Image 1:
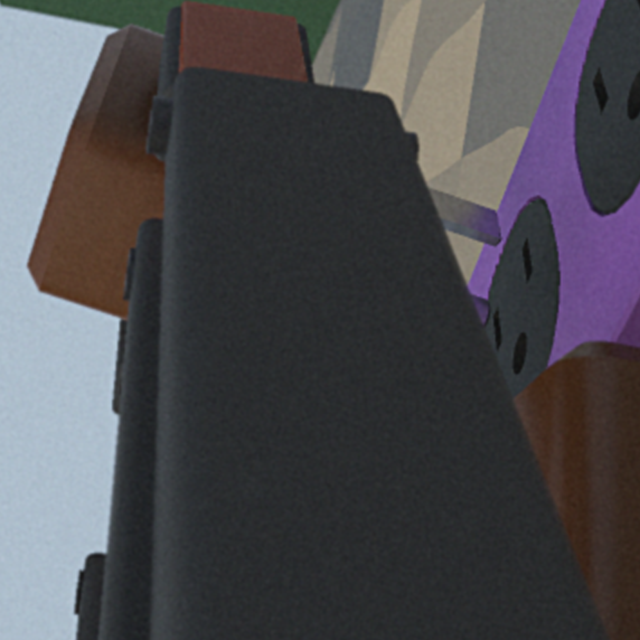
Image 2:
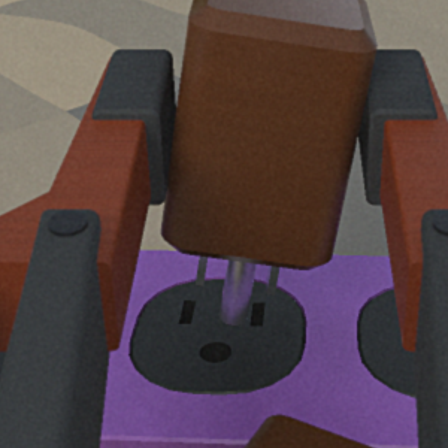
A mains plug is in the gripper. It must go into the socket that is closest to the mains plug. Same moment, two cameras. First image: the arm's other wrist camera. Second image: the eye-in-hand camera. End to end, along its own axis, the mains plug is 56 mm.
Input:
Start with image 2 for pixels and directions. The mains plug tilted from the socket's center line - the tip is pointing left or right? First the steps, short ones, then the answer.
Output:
Tip at [234, 298]
50 mm back along its center line: [279, 32]
If it were straight, that would be at [227, 28]
The difference has a component of 51.8 px right
At about 6.46 px/mm, that's 51.8 / 6.46 = 8.0 mm
Its back end leans asin(8.0 / 50) = 9° that way, so its tip points left
So: Left

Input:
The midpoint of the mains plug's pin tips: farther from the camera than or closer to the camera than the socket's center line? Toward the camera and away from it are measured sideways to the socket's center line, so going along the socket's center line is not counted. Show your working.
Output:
Image 2: tip at [234, 298], socket at [219, 330]
Image 1: tip at [479, 288], socket at [515, 321]
Let g be the gap along the axis, d the offset away from image 2's camera, and s the offset to the right in image 2
s ≈ 2.7 mm
In image 2 it looks 5.3 mm out along the axis: 0.8 g + 0.6 d - 0.01 s = 5.3
In image 1 it looks -3.3 mm across the axis (down is positive): -0.55 d - 0.83 s = -3.3
Solving: g = 5.2 mm, d = 1.9 mm
So: Farther

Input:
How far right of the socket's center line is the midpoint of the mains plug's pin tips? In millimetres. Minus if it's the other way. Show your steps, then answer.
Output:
Tip at [234, 298], socket at [219, 330]
Gap along the axis ≈ 5.3 mm
Pushed straight in, it lands at [234, 323]
Its miss has a component of 15.6 px right
Scale that way ≈ 5.69 px/mm
Offset = 15.6 / 5.69 = 2.7 mm
So: 2.7

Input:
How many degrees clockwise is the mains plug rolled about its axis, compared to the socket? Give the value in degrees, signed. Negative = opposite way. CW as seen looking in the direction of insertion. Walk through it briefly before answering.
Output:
Across its tip, its midline runs from [193, 293] to [274, 303]
Matched to the socket, that would run from [194, 291] to [274, 305]
So it's rolled about 3° counterclockwise
So: -3
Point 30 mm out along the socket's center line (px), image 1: [289, 276]
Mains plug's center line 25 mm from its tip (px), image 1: [300, 227]
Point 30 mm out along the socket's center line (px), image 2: [214, 179]
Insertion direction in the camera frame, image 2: [0.00, 0.92, 0.39]
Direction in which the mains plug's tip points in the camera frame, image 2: [-0.16, 0.91, 0.39]
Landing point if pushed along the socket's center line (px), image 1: [520, 296]
